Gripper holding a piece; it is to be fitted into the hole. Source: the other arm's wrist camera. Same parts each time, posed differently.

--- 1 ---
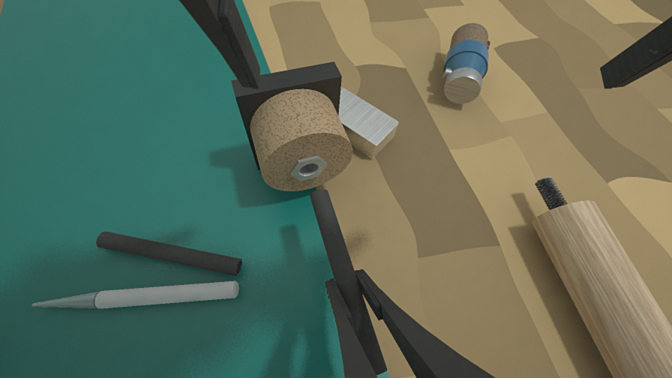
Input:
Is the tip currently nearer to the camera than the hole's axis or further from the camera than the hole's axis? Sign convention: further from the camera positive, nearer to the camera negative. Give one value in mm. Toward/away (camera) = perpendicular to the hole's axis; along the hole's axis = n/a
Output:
-6.2
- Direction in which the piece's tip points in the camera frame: [-0.29, -0.84, 0.46]
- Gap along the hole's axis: 18.7 mm

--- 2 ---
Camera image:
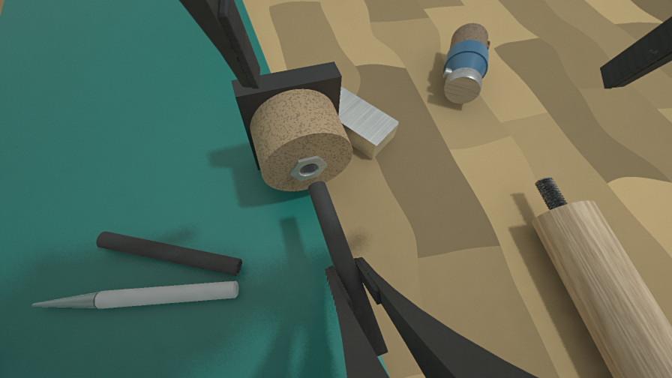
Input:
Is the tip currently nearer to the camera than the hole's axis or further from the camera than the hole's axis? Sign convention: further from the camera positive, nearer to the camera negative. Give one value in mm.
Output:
-4.8
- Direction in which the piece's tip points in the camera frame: [-0.32, -0.81, 0.49]
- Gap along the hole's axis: 13.5 mm

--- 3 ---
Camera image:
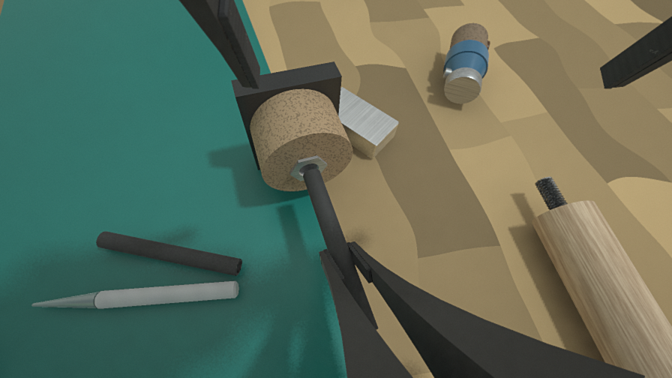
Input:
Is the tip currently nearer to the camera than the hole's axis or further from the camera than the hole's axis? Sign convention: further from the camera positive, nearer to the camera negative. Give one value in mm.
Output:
-3.3
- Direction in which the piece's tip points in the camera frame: [-0.32, -0.83, 0.45]
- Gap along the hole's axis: 5.0 mm

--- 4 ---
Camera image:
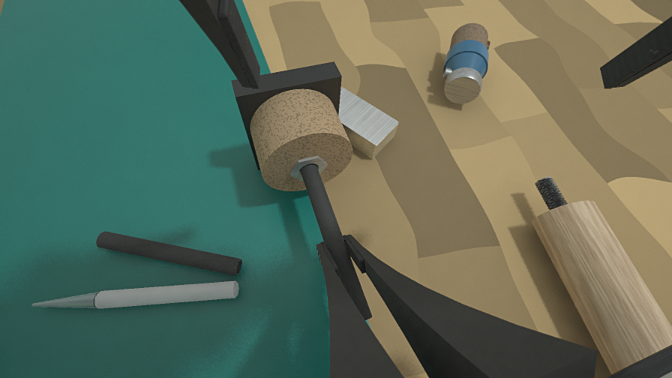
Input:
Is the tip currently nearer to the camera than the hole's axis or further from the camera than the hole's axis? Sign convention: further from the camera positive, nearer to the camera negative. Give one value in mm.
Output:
0.0
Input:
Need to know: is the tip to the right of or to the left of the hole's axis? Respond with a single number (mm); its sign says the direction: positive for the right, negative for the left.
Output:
0.0
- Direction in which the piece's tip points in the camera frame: [-0.32, -0.83, 0.45]
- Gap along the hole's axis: 0.1 mm

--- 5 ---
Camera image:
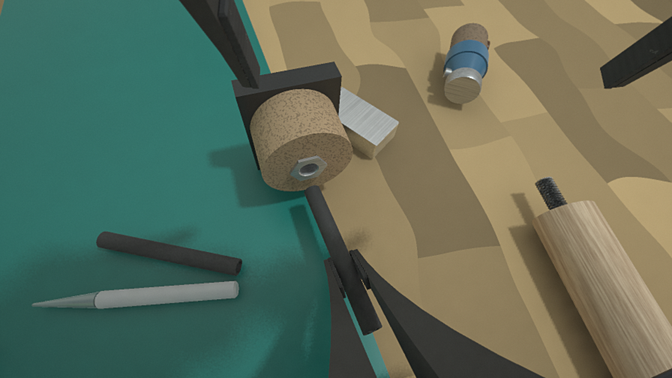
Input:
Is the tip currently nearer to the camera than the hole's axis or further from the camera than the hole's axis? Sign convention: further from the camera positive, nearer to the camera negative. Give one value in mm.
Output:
12.6
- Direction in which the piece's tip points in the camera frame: [-0.38, -0.78, 0.50]
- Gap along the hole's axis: 5.3 mm

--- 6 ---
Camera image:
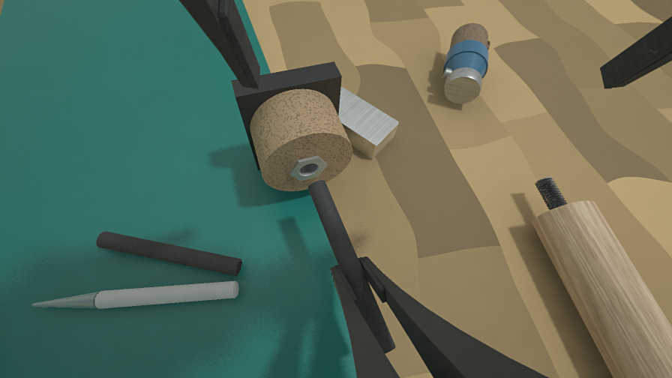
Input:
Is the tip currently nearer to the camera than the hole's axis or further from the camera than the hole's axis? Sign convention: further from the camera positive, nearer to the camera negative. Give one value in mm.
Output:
-6.6
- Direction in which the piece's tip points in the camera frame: [-0.37, -0.85, 0.37]
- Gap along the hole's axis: 13.8 mm

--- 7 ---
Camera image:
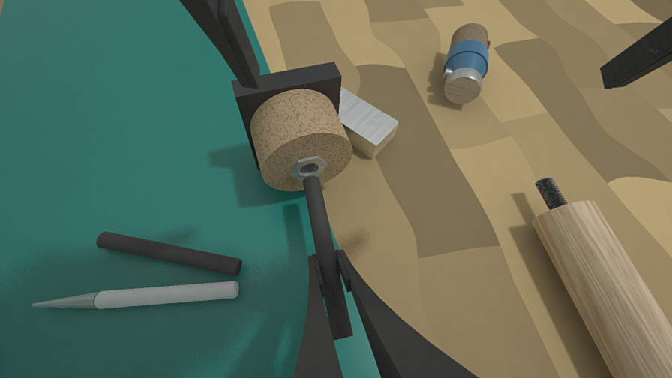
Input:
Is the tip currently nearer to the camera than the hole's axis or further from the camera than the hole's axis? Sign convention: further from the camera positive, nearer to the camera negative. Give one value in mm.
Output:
4.8
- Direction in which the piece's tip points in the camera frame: [-0.21, -0.86, 0.46]
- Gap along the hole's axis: 3.8 mm

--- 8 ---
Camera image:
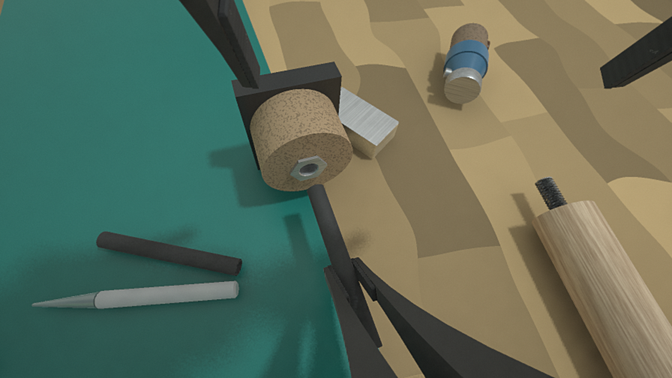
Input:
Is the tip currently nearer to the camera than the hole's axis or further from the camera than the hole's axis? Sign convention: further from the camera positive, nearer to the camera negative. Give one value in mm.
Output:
1.5
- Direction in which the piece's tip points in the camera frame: [-0.32, -0.83, 0.45]
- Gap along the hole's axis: 11.2 mm
